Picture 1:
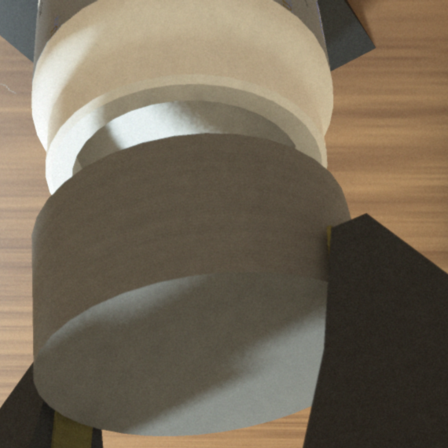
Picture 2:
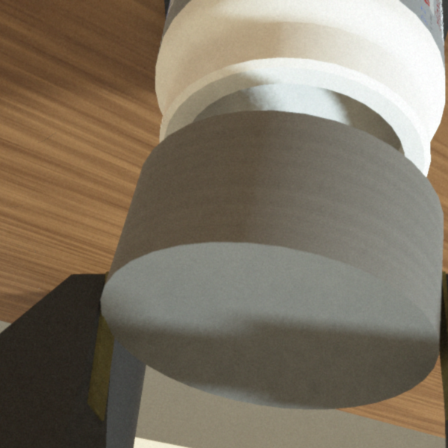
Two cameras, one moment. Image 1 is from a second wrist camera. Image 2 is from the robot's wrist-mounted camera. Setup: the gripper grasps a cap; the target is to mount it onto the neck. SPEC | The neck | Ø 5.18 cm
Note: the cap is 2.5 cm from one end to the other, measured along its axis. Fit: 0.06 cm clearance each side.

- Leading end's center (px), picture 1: (192, 242)
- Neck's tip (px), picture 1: (188, 183)
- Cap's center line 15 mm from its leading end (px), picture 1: (202, 315)
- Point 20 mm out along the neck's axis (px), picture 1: (193, 274)
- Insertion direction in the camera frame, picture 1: [-0.07, -0.86, 0.50]
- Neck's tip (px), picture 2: (293, 165)
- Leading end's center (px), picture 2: (289, 220)
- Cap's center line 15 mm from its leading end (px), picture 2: (277, 289)
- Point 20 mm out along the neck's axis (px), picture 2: (286, 252)
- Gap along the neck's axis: 13 mm
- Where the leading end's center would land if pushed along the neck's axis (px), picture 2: (294, 164)
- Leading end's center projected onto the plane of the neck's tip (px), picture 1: (189, 184)
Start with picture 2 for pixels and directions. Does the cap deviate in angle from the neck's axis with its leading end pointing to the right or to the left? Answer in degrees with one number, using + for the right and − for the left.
4
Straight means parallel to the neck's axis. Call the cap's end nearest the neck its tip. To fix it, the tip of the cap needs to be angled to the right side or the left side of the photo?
It needs to be angled to the left side.
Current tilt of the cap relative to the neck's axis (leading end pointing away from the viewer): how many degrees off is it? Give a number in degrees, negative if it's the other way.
1
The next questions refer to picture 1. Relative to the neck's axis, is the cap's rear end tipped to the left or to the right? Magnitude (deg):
4° right
